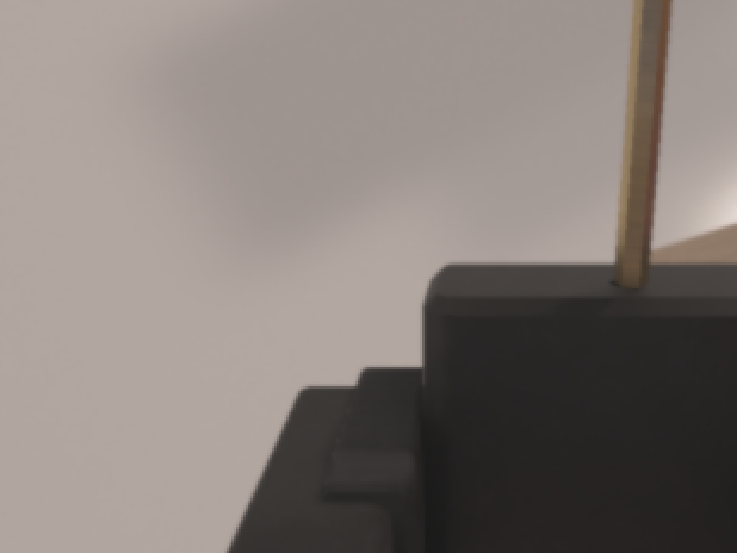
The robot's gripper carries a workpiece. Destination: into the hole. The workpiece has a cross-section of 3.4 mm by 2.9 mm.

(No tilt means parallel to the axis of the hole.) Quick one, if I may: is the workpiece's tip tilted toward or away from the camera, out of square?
Away
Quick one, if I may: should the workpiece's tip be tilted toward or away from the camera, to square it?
Toward
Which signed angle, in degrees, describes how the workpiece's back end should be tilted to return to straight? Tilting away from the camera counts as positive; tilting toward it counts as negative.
+11°
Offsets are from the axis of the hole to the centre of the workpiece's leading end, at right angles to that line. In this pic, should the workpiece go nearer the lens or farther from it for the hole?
Farther
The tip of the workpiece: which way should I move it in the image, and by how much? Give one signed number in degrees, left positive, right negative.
-3°
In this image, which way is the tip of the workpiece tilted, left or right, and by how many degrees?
Left, 3 degrees
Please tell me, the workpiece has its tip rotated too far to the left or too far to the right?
Too far to the left.
